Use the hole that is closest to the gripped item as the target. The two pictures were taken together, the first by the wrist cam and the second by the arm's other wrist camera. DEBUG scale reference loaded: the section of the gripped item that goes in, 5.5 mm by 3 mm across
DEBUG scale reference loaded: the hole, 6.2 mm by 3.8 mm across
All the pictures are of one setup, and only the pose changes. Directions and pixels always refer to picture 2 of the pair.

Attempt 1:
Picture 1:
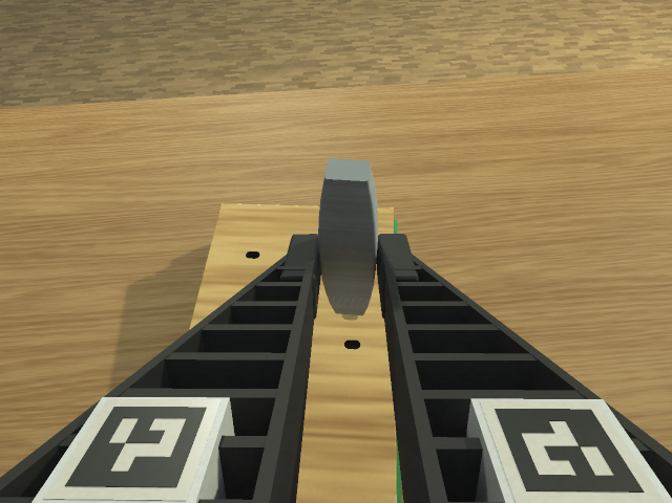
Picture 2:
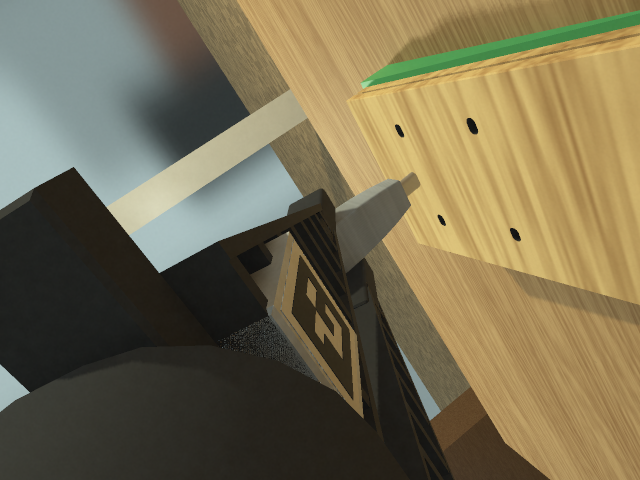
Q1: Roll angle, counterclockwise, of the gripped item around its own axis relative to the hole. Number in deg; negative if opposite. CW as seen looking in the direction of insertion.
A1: -3
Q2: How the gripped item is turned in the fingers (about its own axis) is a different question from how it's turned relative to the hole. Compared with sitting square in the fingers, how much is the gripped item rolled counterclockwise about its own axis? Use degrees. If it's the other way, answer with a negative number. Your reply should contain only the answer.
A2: -6
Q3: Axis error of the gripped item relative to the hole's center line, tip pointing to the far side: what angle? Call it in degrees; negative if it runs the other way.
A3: 0
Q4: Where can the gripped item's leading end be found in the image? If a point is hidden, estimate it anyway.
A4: (415, 179)
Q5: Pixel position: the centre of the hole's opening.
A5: (472, 126)

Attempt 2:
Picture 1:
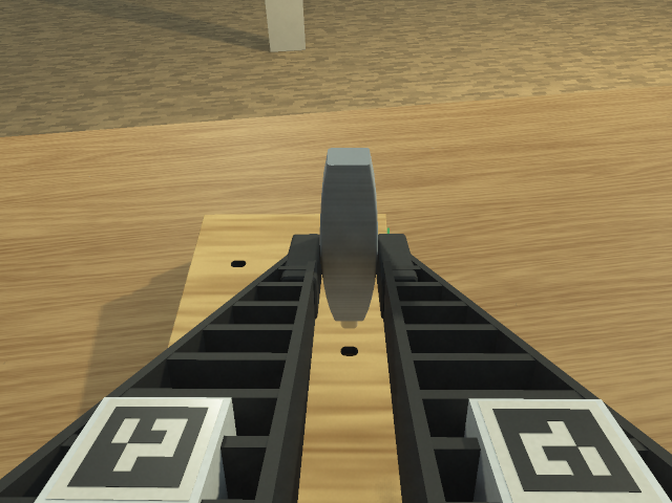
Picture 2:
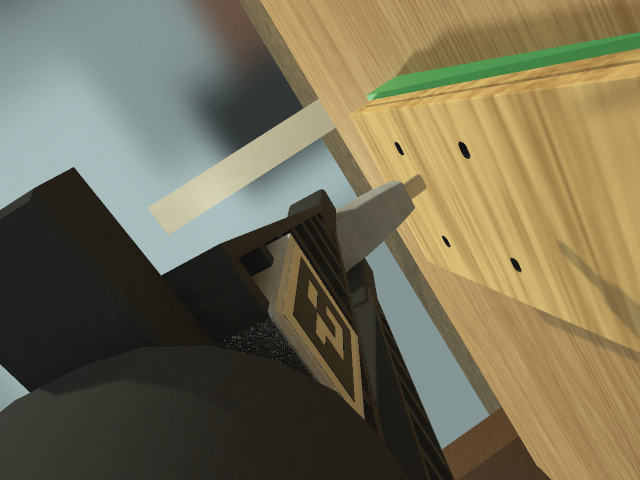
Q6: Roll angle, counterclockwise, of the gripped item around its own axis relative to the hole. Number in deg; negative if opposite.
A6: 0
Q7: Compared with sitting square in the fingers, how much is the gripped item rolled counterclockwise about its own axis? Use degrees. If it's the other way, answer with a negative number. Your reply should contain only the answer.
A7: 0
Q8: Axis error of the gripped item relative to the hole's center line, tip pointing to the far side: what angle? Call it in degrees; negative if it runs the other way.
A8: 0
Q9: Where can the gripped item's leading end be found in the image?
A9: (421, 181)
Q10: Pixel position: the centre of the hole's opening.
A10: (464, 150)
